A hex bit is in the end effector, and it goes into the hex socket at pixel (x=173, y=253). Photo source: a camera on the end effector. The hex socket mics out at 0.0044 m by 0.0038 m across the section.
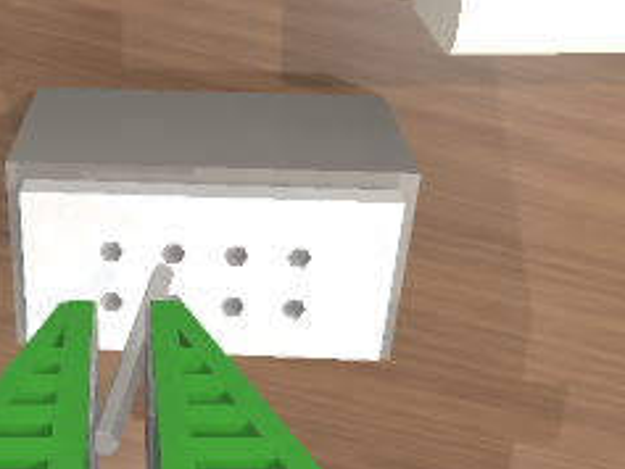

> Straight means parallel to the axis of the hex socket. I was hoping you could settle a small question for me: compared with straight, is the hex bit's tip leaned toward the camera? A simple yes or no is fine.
No

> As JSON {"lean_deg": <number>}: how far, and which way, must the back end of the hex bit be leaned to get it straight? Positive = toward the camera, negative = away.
{"lean_deg": -5}

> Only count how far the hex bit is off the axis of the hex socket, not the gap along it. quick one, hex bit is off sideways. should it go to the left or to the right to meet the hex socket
to the right

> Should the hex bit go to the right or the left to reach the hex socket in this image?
The right

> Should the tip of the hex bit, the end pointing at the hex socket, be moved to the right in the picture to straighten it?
No

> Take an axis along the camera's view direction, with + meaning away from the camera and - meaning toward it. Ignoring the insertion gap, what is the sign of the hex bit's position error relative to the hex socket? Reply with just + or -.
-
